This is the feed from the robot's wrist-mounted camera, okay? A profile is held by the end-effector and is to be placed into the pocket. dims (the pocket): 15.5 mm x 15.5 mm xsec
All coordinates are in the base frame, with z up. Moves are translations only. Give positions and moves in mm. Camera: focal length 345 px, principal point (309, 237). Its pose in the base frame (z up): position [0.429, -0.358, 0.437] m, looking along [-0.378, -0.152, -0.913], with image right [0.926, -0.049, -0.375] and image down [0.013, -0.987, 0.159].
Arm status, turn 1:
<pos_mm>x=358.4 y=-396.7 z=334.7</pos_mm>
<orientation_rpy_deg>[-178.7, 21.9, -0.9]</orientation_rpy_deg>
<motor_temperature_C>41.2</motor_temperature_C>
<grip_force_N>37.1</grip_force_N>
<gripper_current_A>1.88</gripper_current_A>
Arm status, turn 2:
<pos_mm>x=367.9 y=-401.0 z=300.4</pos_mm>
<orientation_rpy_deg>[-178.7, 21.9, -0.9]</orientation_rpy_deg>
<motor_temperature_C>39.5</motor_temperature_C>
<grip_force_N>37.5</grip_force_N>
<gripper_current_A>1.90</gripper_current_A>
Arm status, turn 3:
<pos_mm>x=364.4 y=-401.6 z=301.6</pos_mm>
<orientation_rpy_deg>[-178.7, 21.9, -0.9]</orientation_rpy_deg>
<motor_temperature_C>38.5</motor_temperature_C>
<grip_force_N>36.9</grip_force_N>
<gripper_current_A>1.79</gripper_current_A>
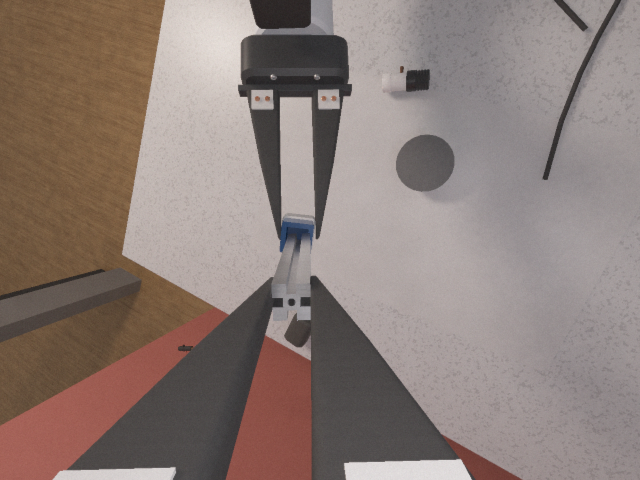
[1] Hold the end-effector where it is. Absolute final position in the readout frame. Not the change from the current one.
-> x=364.4 y=-401.6 z=301.6
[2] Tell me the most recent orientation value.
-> [-178.7, 21.9, -0.9]
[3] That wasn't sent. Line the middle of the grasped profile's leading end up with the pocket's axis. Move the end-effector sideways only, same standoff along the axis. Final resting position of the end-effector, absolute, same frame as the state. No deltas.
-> x=362.4 y=-398.2 z=302.5
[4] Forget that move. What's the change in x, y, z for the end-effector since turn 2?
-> x=-3.5 y=-0.6 z=1.2
